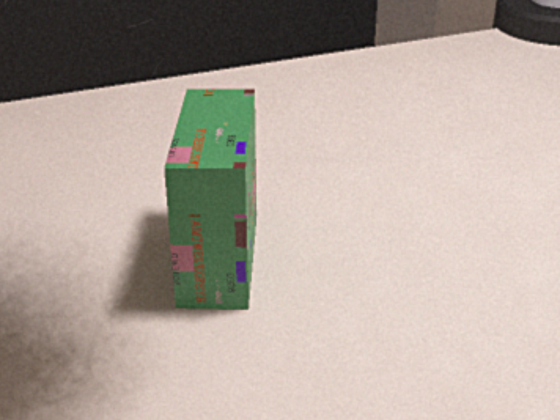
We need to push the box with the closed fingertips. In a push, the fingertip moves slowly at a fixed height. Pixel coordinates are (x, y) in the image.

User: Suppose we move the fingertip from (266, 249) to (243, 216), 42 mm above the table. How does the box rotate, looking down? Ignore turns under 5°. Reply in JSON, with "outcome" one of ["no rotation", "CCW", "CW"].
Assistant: {"outcome": "no rotation"}
